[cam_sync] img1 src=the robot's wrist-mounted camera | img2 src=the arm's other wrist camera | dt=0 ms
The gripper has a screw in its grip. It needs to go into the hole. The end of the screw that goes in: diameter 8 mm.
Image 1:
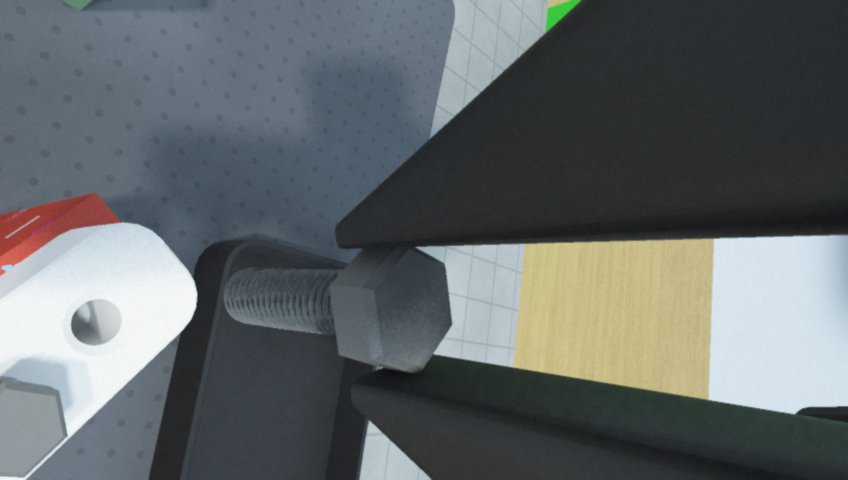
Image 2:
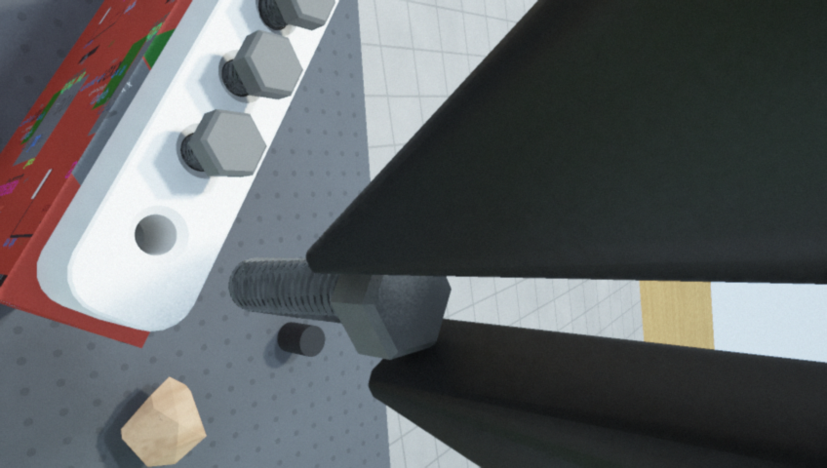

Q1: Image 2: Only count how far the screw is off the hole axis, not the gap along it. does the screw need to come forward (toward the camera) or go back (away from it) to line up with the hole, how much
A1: back, 2.6 mm
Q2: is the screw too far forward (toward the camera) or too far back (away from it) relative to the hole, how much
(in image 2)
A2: too far forward, 2.6 mm
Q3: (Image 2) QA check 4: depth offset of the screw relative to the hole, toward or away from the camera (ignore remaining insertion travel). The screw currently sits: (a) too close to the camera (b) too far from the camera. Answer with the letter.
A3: a
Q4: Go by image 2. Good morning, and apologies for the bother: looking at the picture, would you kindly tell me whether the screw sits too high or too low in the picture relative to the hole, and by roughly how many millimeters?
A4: Too low, by 8.0 mm
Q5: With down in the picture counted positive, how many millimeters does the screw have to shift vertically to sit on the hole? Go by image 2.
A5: -8.0 mm
